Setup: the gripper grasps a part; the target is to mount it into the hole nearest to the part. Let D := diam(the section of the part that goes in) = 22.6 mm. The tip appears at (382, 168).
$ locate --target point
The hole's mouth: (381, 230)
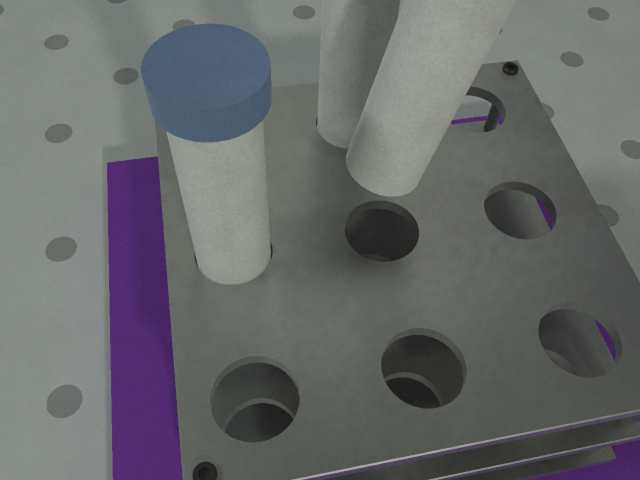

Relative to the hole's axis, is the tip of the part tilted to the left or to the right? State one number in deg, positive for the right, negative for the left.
-11
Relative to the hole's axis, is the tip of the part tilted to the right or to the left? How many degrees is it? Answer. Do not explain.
left, 11°
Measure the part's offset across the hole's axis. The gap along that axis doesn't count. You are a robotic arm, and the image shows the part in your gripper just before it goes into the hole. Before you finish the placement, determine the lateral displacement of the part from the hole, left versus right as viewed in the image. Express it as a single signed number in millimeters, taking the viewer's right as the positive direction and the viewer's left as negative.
-3.2 mm
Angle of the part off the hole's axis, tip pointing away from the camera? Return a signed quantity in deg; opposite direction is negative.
-4
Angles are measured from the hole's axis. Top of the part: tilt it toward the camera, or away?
Toward
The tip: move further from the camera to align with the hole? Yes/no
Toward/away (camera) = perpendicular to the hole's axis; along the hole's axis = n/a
no
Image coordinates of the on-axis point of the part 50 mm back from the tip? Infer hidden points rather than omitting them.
(447, 26)
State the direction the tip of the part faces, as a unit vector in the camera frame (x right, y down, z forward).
[-0.23, 0.57, 0.78]
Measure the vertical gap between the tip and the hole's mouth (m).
0.0220 m
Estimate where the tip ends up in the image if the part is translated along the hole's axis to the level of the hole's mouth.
(374, 213)
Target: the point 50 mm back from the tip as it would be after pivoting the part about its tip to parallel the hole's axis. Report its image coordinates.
(406, 25)
